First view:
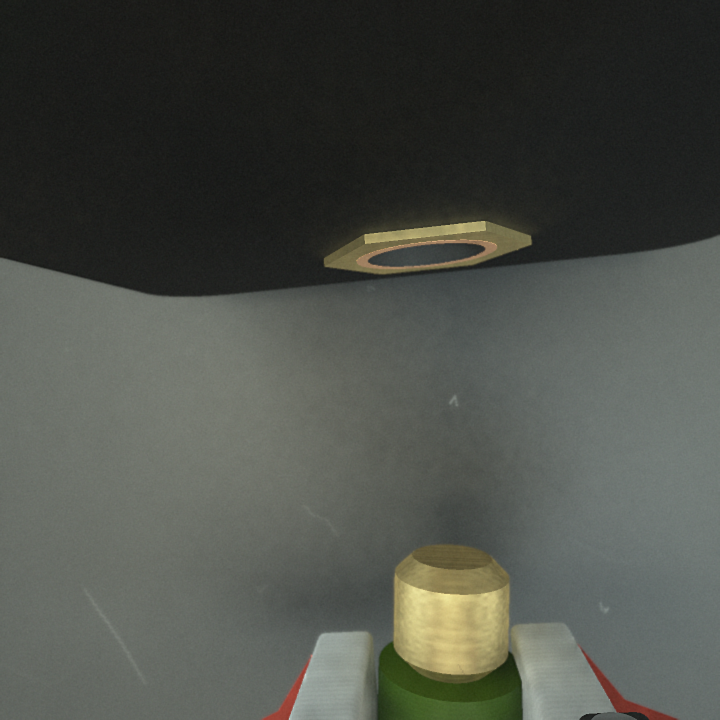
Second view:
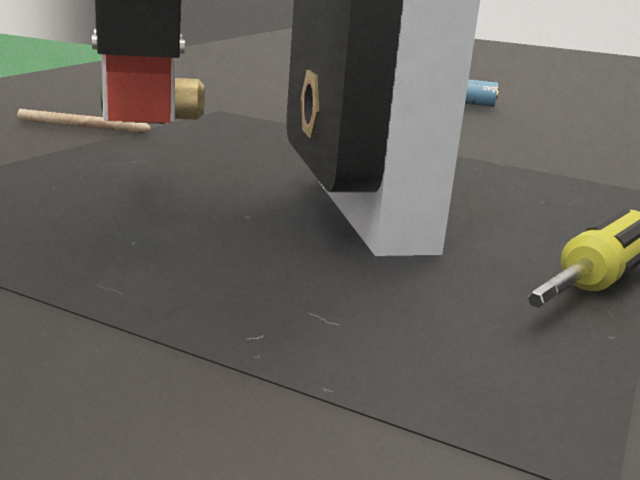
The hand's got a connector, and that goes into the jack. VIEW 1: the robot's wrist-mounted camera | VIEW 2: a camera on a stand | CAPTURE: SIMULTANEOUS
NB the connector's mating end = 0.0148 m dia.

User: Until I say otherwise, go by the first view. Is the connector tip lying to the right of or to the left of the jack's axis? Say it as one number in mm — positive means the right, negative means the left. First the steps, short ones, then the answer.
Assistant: Tip at (451, 556), jack at (426, 255)
Gap along the axis ≈ 39.5 mm
Pushed straight in, it lands at (425, 255)
Its miss has a component of 0.1 px to the left
Scale that way ≈ 7.68 px/mm
Offset = 0.1 / 7.68 = 0.0 mm
So: 0.0
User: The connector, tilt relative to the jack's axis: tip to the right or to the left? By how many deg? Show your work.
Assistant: Tip at (451, 556)
20 mm back along its center line: (448, 708)
If it were straight, that would be at (465, 709)
The difference has a component of 16.1 px to the left
At about 7.71 px/mm, that's 16.1 / 7.71 = 2.1 mm
Its back end leans asin(2.1 / 20) = 6° that way, so its tip points to the right
So: Right, 6°
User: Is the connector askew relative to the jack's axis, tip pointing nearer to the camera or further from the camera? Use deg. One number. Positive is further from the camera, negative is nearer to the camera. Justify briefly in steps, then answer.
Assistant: Tip at (451, 556)
20 mm back along its center line: (448, 708)
If it were straight, that would be at (465, 709)
The difference has a component of 0.7 px further from the camera
At about 4.23 px/mm, that's 0.7 / 4.23 = 0.2 mm
Its back end leans asin(0.2 / 20) = 1° that way, so its tip points nearer to the camera
So: -1
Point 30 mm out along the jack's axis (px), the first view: (445, 483)
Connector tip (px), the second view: (204, 99)
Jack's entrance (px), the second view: (308, 103)
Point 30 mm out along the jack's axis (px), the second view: (229, 101)
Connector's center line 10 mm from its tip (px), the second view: (176, 98)
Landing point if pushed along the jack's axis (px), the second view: (308, 103)
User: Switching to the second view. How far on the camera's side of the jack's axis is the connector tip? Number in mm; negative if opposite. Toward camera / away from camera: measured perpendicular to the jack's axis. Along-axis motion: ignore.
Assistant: 0.0
